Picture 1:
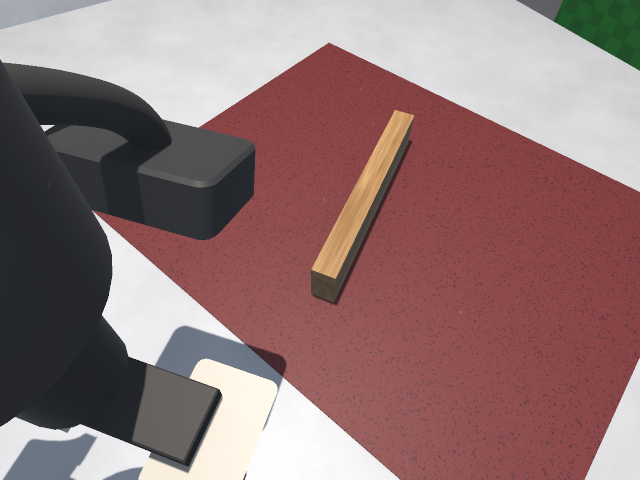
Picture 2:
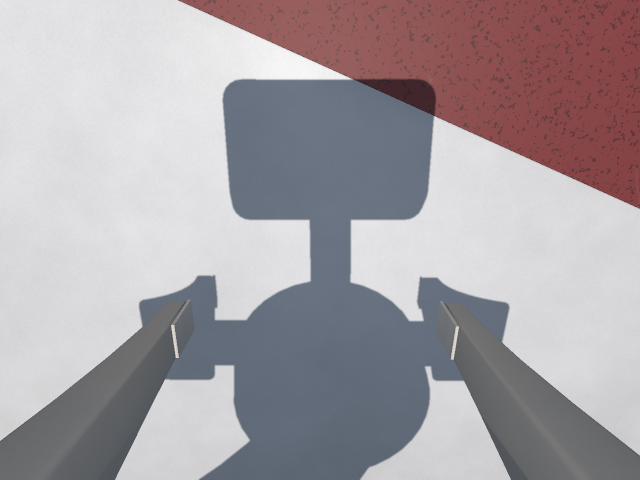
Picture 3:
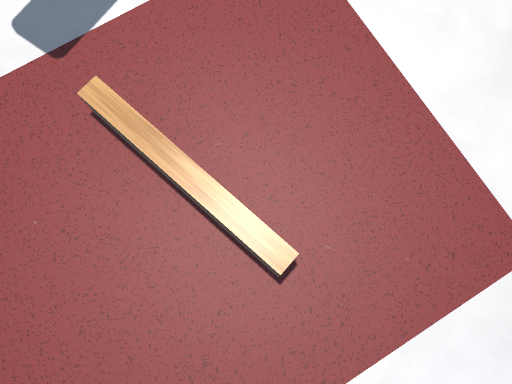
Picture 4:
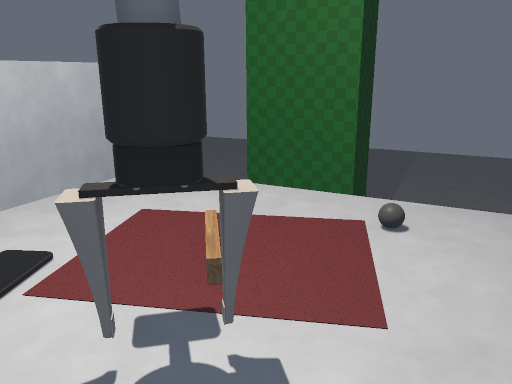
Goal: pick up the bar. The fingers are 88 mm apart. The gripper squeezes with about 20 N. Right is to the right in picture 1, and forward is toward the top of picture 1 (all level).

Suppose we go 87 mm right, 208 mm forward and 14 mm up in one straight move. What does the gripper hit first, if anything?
Nothing
